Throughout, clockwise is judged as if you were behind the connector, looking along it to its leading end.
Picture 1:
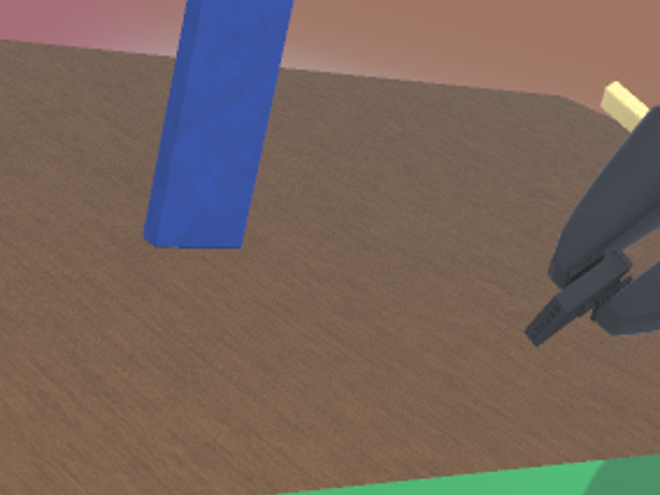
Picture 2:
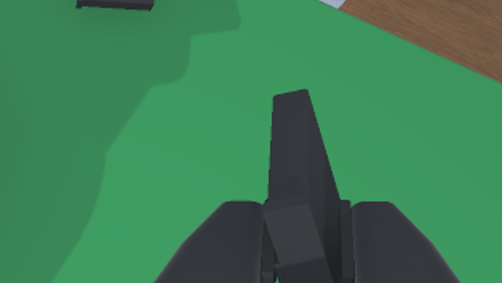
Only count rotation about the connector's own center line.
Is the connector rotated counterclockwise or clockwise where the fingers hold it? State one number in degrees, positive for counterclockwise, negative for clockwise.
14
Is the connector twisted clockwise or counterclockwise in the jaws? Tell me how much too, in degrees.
Counterclockwise, 14 degrees
